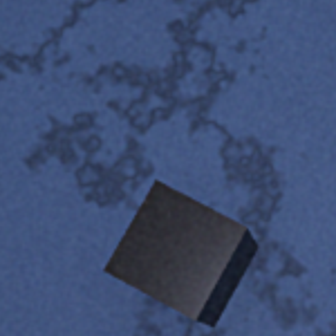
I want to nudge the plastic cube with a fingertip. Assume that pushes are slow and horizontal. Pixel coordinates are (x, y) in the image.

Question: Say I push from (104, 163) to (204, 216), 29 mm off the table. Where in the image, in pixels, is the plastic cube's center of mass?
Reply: (186, 258)

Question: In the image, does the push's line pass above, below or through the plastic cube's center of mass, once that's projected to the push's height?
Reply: Above it

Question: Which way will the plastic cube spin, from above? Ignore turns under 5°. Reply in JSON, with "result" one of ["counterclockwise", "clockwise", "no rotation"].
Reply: {"result": "clockwise"}
